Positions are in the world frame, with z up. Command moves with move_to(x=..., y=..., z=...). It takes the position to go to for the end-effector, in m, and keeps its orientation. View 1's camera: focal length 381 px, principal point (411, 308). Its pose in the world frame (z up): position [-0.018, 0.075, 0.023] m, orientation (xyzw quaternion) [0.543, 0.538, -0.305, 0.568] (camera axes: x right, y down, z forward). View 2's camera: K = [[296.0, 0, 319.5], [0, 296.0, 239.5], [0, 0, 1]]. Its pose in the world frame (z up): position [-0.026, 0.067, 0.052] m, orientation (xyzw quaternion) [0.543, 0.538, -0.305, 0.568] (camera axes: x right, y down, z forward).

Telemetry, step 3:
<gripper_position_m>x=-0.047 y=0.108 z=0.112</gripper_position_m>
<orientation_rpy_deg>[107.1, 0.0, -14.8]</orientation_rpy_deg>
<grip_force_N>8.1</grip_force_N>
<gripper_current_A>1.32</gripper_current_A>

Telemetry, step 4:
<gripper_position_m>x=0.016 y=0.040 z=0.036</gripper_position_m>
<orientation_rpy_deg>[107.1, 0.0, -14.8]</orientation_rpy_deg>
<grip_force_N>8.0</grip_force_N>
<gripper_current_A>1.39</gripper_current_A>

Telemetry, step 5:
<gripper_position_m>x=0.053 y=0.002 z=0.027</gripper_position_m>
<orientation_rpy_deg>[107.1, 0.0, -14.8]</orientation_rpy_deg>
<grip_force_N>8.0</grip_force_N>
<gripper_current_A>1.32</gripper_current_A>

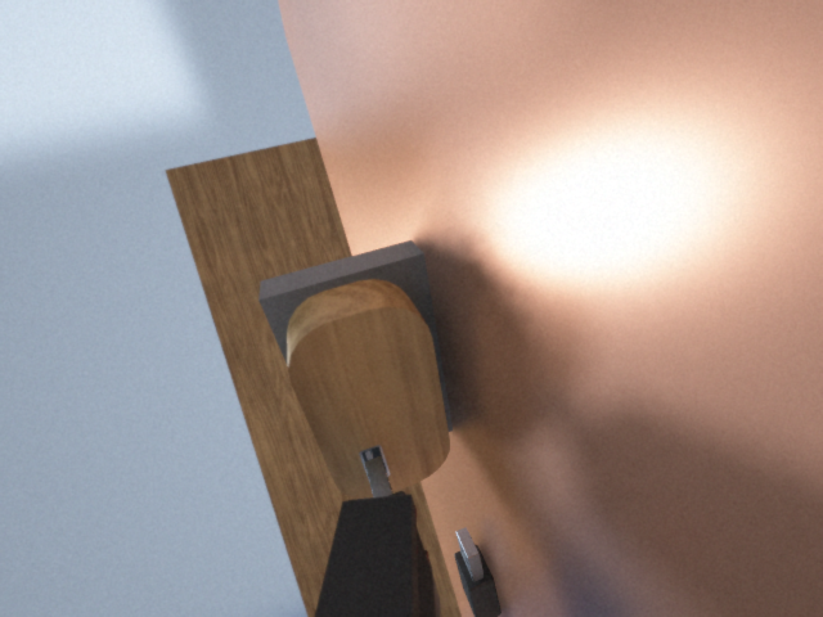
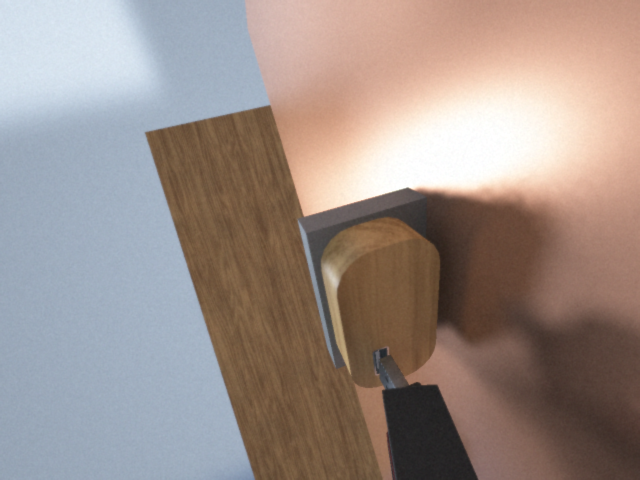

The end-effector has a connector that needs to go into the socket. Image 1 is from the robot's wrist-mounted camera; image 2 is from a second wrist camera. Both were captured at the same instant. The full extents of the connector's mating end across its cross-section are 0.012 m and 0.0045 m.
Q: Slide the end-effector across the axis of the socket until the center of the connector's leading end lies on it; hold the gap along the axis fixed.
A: move_to(x=0.053, y=0.002, z=0.027)
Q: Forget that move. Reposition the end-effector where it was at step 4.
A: move_to(x=0.016, y=0.040, z=0.036)
